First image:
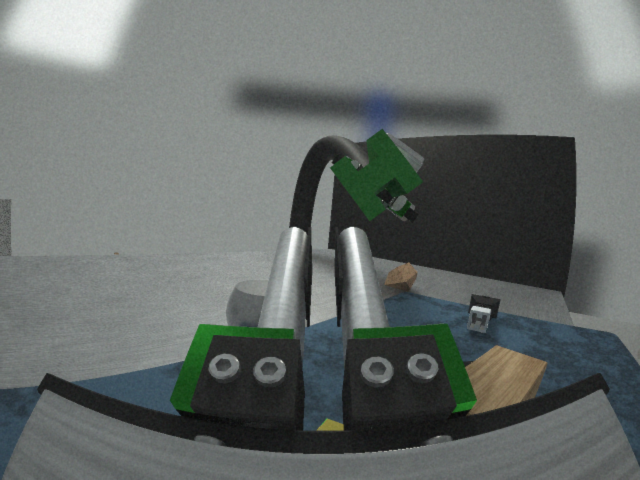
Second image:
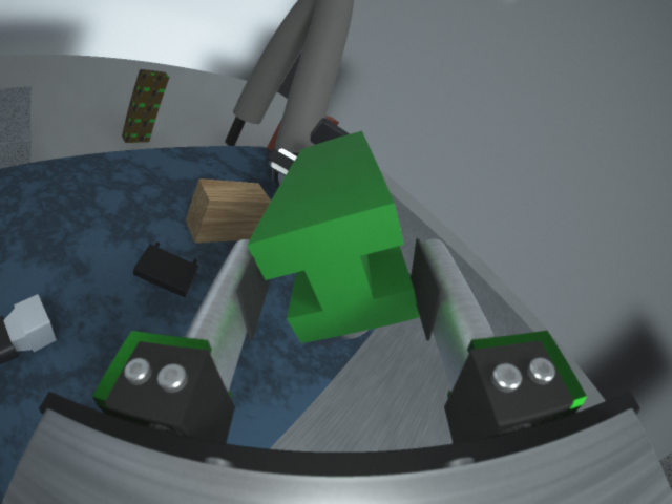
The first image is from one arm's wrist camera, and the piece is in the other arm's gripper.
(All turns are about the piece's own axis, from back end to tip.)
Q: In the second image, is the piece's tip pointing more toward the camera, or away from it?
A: Away
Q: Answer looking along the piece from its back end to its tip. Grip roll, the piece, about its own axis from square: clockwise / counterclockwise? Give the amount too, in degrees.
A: Counterclockwise, 17°
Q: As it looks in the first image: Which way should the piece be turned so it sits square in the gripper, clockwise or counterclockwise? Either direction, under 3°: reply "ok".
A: Counterclockwise
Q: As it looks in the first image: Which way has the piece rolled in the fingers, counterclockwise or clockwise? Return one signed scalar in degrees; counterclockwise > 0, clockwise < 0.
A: -17
